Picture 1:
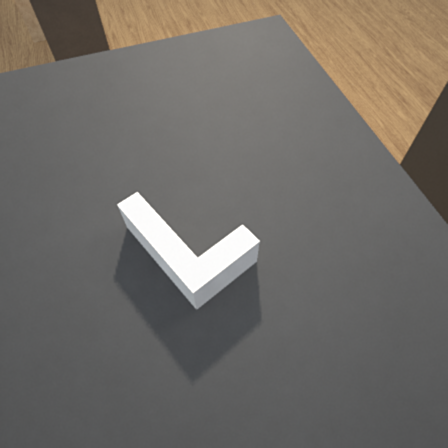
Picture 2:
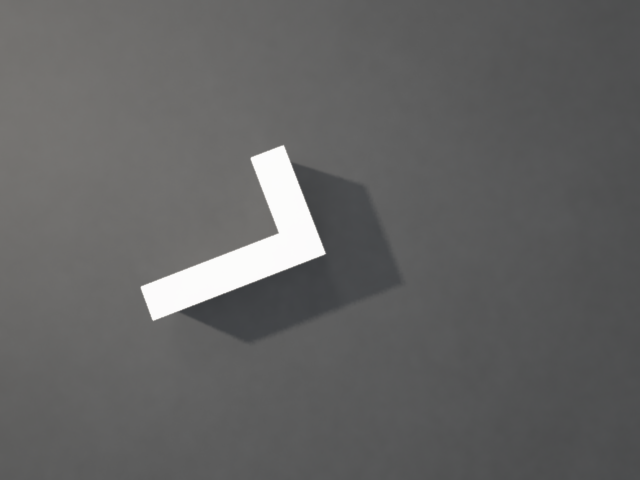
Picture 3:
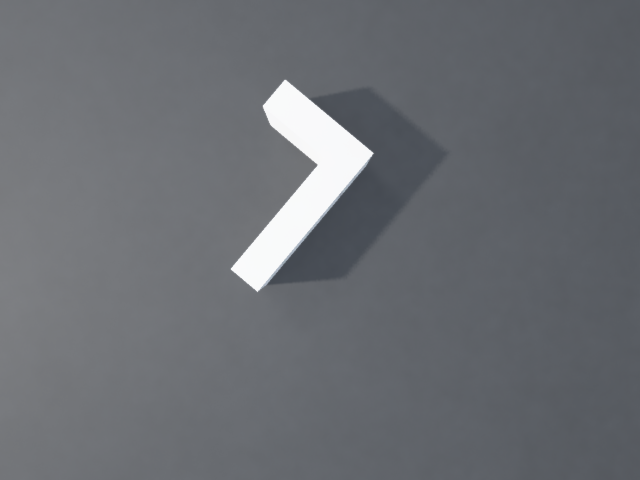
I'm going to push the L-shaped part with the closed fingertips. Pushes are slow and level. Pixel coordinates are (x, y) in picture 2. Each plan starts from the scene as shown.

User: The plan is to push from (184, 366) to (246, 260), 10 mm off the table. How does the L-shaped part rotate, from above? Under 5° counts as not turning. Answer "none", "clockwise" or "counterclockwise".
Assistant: clockwise

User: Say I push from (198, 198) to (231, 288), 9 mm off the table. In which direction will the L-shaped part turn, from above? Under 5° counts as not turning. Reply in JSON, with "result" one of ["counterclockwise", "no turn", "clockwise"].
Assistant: {"result": "counterclockwise"}

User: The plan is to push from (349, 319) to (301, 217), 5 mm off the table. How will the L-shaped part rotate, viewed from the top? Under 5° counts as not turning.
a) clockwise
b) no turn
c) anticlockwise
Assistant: c

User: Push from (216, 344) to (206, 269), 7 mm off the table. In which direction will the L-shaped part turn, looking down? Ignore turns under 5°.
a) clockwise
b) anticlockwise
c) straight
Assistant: a

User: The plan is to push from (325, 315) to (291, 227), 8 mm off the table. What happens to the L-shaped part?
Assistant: It slides, and turns counterclockwise by about 30° (seen from above).

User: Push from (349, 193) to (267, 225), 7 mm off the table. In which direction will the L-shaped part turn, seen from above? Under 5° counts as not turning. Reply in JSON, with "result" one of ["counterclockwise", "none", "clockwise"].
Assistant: {"result": "counterclockwise"}

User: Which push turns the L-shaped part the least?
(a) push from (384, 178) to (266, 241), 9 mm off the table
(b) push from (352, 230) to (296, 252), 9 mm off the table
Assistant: (a)

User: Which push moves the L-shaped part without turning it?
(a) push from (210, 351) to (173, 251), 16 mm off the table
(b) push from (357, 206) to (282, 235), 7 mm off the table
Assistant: (b)
